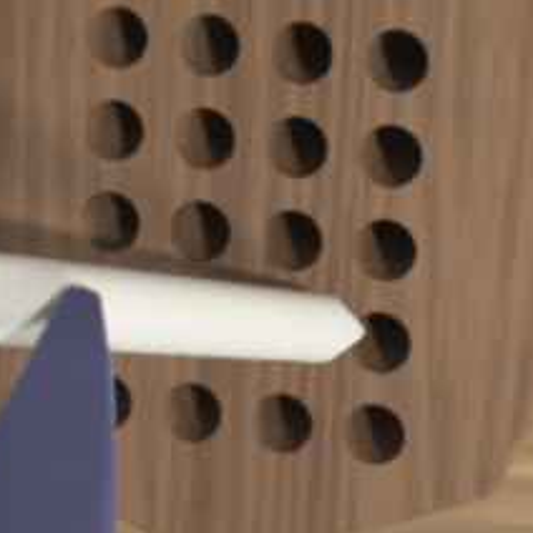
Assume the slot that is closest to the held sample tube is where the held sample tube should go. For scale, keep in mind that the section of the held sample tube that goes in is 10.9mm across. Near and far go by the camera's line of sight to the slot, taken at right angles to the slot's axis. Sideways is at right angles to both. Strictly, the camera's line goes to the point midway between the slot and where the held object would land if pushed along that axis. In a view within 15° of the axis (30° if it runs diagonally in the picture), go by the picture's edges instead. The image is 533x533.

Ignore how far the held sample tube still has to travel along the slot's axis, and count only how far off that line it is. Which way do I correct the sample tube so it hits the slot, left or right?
right

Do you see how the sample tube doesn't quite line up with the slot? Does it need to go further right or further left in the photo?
It needs to go further right.

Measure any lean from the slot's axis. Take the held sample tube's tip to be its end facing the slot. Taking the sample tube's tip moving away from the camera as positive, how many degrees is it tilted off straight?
9°

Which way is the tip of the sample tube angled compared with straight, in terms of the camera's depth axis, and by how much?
Away from the camera, 9°

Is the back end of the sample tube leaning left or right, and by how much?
Left, 33°

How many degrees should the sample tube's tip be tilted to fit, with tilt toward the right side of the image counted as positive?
-33°

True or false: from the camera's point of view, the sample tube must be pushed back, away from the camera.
True

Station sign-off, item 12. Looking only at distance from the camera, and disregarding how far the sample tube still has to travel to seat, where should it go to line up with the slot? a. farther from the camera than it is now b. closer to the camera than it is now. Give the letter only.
a

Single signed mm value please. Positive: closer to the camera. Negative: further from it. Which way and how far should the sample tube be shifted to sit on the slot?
-2.5
